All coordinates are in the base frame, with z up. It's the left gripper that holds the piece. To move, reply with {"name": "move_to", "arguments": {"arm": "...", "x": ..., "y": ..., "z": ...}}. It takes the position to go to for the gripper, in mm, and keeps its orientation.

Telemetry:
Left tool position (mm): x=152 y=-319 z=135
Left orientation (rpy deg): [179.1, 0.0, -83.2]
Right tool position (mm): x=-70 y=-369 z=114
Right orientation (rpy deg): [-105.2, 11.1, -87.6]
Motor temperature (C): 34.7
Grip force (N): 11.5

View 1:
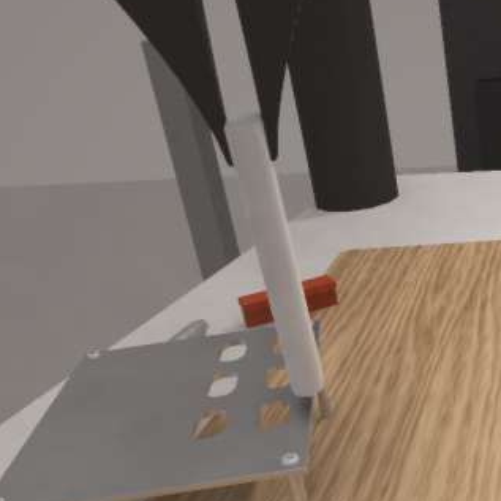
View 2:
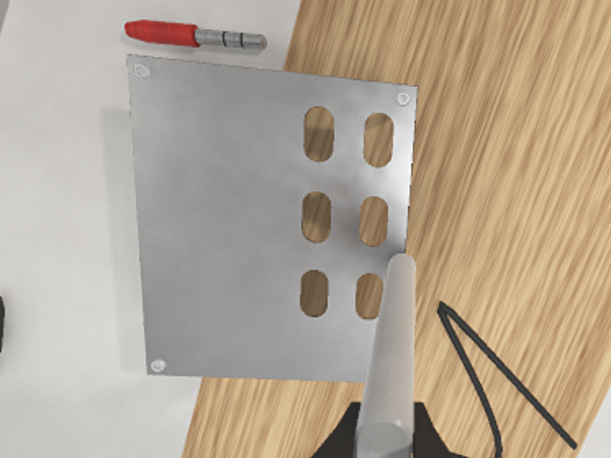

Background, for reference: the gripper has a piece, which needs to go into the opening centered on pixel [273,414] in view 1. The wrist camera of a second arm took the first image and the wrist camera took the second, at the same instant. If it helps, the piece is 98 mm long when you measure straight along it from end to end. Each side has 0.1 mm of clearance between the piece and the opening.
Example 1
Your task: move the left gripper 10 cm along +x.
{"name": "move_to", "arguments": {"arm": "left", "x": 252, "y": -319, "z": 135}}
